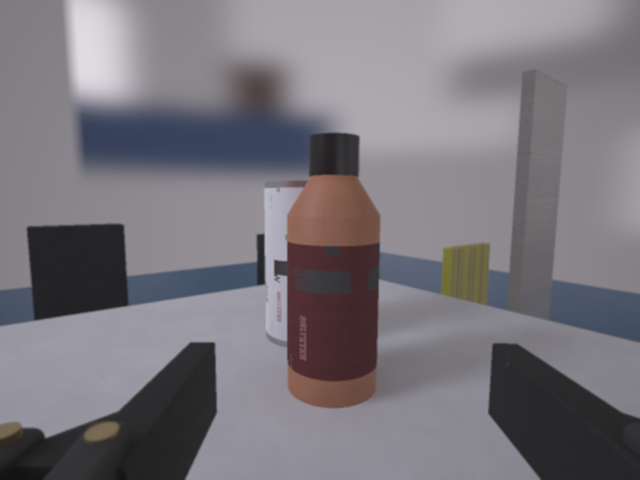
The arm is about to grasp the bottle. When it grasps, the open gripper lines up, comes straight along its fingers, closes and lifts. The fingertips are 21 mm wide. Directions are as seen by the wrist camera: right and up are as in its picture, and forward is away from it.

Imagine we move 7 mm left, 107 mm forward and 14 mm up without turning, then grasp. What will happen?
It's held firmly, and lifts cleanly.

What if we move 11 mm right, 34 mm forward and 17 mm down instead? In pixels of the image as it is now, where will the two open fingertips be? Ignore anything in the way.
(273, 390) and (477, 391)

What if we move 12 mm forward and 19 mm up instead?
(227, 300) and (472, 302)

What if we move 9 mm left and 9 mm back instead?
(169, 391) and (468, 392)
